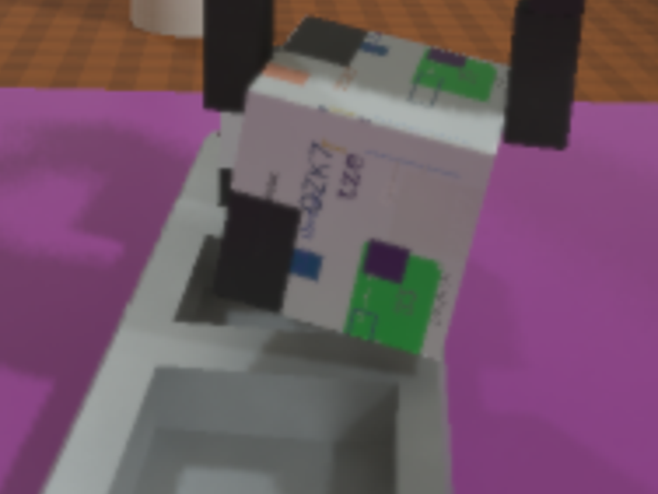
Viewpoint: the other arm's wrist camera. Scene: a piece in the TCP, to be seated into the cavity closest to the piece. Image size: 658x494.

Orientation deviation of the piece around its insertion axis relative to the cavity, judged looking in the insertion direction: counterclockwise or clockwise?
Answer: clockwise
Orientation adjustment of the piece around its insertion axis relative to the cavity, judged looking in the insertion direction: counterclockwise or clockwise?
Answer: counterclockwise
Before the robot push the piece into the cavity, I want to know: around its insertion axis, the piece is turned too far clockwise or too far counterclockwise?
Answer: Too far clockwise
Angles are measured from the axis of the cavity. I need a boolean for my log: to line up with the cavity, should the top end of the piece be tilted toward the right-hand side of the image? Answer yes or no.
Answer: no
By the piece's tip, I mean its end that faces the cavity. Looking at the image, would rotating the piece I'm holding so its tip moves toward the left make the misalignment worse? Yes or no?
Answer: Yes
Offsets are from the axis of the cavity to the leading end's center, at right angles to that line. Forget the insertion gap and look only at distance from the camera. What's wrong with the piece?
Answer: Too close to the camera.
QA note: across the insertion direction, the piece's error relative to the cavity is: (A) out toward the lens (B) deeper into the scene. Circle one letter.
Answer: A
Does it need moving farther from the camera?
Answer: Yes.
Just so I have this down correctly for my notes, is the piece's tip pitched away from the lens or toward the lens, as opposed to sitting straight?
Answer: Away
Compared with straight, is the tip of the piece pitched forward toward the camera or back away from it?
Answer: The tip is pitched back away from the camera.
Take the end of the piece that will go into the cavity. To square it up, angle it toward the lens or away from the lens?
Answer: Toward the lens
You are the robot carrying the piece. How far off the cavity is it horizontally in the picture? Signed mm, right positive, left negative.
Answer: +10.0 mm
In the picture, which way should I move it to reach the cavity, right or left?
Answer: left
